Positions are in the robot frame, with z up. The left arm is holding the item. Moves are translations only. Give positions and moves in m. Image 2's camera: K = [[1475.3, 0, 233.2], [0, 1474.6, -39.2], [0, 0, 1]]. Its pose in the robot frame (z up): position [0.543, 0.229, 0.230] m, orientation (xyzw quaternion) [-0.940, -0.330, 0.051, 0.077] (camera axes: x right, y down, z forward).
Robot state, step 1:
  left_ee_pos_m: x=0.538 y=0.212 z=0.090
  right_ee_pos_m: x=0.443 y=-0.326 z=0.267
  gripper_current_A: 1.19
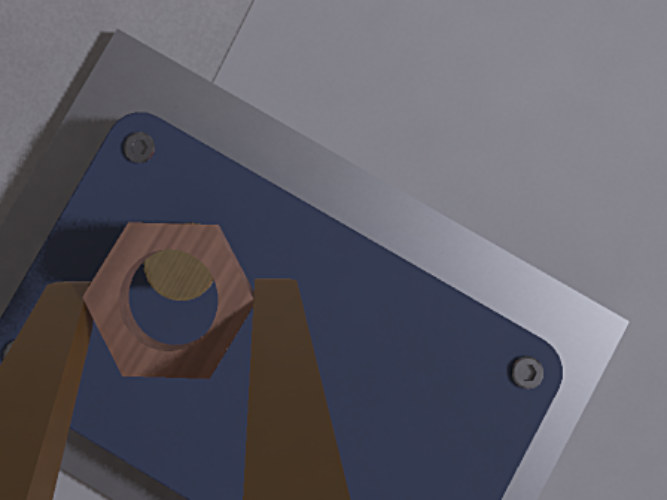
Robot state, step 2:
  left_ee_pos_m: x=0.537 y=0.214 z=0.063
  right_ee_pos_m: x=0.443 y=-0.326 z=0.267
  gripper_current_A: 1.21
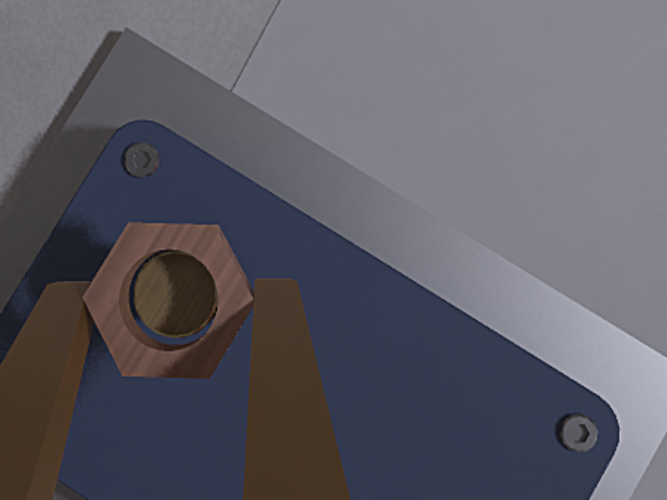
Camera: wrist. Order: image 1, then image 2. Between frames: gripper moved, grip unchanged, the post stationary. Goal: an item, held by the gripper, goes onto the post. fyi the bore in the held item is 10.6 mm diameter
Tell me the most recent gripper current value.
1.21 A

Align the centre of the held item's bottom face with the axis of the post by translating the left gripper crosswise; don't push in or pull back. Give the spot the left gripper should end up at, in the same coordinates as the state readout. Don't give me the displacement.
x=0.537 y=0.214 z=0.063

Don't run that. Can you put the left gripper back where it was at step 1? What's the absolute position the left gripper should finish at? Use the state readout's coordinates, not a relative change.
x=0.538 y=0.212 z=0.090

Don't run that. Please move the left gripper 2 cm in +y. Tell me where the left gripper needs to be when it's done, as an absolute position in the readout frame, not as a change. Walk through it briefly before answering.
Now at x=0.537 y=0.214 z=0.063
Move by x=0.000 y=0.020 z=0.000
x: 0.537 + 0.000 = 0.537
y: 0.214 + 0.020 = 0.234
z: 0.063 + 0.000 = 0.063
So: x=0.537 y=0.234 z=0.063
